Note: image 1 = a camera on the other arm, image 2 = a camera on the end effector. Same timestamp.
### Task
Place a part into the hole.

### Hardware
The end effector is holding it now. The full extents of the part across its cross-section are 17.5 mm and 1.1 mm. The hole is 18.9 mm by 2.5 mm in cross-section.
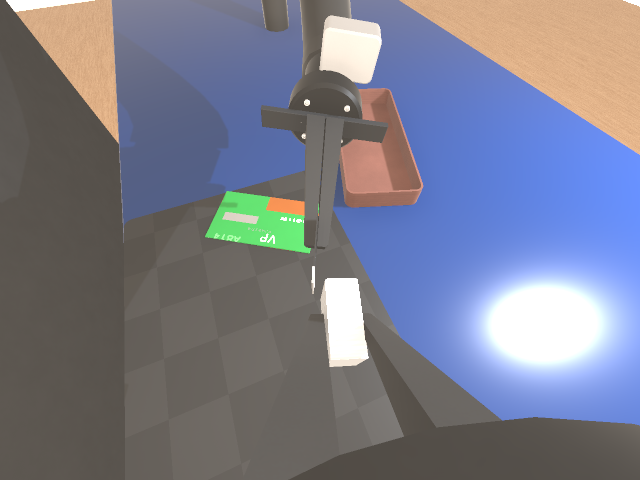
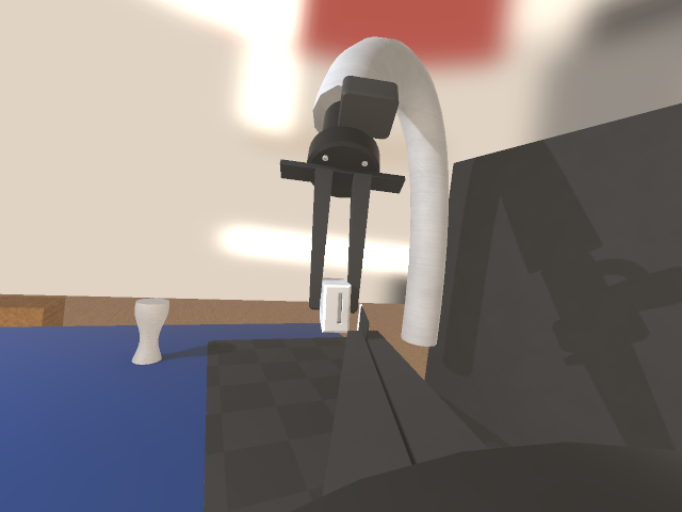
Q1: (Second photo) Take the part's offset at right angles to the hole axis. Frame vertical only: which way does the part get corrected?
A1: Toward the top
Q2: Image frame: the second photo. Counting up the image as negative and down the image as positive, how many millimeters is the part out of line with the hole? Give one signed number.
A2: +5.2 mm
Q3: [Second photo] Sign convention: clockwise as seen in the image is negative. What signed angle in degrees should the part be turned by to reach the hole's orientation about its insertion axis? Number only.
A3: 3.6
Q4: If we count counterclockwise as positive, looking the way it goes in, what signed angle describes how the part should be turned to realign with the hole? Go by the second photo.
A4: 3.6°
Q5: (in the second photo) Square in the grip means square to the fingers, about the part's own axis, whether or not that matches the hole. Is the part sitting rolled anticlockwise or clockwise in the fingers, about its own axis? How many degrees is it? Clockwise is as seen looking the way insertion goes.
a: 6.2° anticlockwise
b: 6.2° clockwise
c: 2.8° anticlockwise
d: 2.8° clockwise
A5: b
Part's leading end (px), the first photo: [312, 288]
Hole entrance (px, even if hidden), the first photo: [334, 287]
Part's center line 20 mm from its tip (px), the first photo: [314, 258]
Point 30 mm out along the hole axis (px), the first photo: [330, 241]
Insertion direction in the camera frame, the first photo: [0.06, 0.86, -0.51]
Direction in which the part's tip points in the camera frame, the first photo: [-0.05, 0.85, -0.52]
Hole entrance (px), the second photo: [340, 308]
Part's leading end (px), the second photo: [358, 316]
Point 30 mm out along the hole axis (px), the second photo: [346, 320]
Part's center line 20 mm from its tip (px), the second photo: [361, 325]
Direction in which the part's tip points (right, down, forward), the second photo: [-0.01, -0.03, 1.00]
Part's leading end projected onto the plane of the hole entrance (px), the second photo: [358, 316]
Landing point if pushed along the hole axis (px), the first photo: [312, 290]
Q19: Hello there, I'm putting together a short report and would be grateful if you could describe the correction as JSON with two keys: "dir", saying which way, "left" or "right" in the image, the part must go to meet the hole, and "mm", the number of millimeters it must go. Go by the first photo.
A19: {"dir": "right", "mm": 12.3}
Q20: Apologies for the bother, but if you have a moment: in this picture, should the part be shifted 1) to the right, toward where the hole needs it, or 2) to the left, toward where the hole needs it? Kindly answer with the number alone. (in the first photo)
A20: 1
